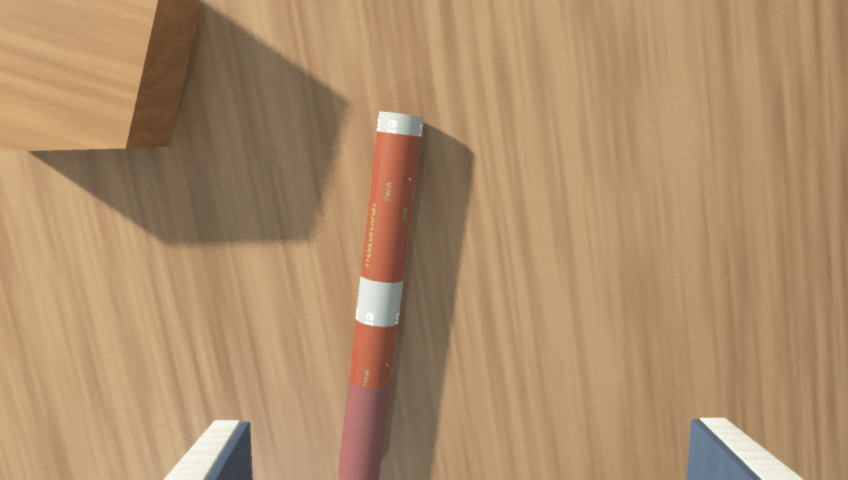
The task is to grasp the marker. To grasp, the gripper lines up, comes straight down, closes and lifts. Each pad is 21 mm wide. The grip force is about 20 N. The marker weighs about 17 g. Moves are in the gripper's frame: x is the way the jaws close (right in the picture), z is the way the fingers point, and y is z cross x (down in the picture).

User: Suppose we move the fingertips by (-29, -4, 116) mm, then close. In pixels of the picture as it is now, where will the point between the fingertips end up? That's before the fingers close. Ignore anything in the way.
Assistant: (366, 299)

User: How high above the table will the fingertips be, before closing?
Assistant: 6 mm

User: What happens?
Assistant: It's held firmly, and lifts cleanly.
